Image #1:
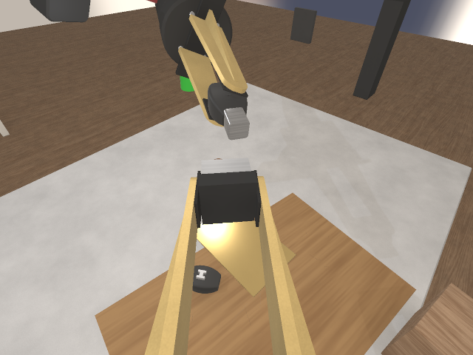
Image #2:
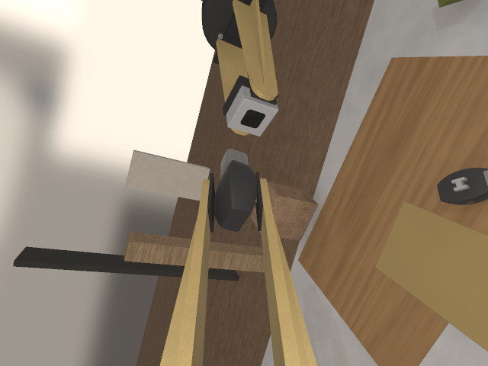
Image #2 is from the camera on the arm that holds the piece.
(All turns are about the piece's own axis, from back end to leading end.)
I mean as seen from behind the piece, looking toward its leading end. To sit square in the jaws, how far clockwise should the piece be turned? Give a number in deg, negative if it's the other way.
-24
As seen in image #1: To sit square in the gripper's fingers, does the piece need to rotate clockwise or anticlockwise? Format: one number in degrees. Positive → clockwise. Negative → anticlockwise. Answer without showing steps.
24
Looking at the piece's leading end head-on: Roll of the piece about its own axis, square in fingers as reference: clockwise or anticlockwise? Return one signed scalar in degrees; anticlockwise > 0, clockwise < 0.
24
